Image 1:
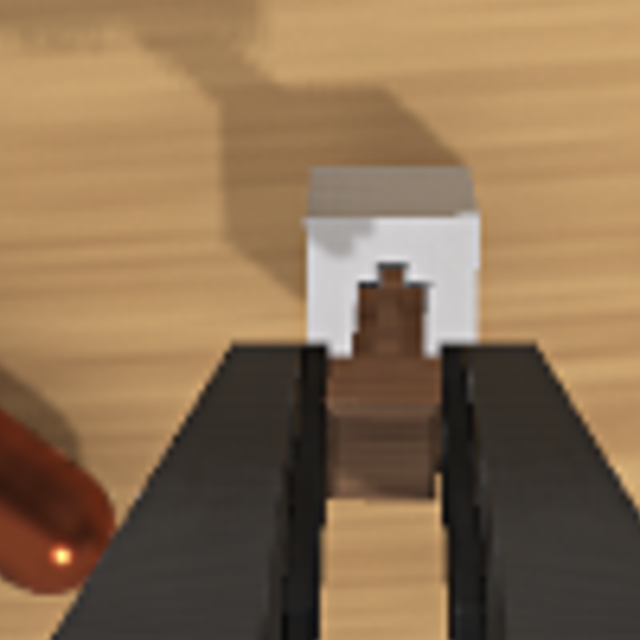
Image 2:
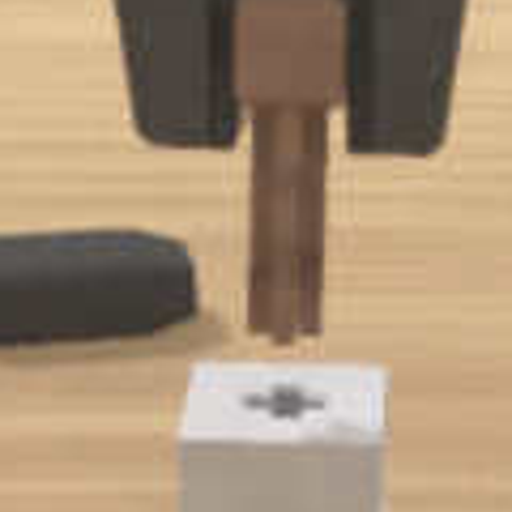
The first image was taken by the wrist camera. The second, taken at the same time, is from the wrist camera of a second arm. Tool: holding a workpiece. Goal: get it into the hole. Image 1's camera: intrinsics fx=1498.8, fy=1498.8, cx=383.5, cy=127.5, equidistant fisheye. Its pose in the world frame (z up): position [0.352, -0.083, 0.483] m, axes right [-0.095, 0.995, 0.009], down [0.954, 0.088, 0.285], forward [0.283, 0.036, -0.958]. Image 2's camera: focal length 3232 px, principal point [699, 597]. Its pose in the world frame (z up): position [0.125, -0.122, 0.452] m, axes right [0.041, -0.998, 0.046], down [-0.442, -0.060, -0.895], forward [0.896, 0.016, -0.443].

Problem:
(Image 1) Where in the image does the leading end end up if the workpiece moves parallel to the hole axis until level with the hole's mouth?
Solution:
[390, 267]

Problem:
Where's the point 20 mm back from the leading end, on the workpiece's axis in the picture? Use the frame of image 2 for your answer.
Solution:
[290, 132]

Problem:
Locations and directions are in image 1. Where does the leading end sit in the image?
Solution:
[391, 298]

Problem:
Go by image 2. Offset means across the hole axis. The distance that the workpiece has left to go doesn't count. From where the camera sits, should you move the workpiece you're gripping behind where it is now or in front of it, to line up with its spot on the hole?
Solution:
Behind

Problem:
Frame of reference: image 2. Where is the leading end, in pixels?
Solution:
[284, 331]

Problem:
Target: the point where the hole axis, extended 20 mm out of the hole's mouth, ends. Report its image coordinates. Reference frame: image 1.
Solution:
[395, 373]

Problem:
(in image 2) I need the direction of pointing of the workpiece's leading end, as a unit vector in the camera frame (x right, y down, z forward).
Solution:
[-0.08, 0.90, 0.44]

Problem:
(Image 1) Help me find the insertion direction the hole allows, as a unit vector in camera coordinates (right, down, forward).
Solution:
[-0.01, -0.29, 0.96]

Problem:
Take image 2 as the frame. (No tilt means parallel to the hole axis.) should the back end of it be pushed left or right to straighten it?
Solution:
left

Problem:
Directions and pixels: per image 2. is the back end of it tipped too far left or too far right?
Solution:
right

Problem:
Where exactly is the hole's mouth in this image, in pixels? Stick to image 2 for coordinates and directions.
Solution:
[285, 401]

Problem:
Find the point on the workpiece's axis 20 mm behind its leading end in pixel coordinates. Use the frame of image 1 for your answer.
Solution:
[386, 381]

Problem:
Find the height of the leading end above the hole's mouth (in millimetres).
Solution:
8.8 mm

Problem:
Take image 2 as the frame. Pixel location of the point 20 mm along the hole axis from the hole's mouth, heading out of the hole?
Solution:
[283, 209]

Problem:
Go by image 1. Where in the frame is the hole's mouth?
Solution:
[392, 296]

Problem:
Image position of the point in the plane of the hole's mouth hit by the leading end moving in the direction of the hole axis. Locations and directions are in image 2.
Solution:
[285, 415]

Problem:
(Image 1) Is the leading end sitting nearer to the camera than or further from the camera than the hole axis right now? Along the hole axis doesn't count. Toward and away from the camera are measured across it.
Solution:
nearer

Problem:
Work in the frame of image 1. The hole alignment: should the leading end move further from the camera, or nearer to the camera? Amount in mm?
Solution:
further, 3.5 mm
